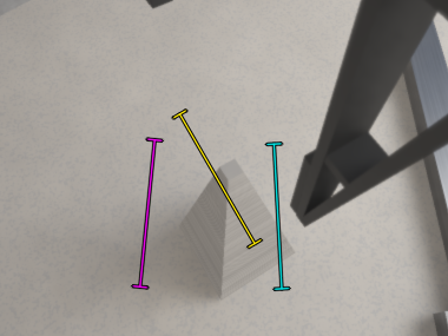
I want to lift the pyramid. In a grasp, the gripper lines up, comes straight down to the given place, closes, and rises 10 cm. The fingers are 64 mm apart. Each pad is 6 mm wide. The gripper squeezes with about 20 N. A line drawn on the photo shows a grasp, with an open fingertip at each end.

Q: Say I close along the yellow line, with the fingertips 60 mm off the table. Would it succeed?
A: Yes.
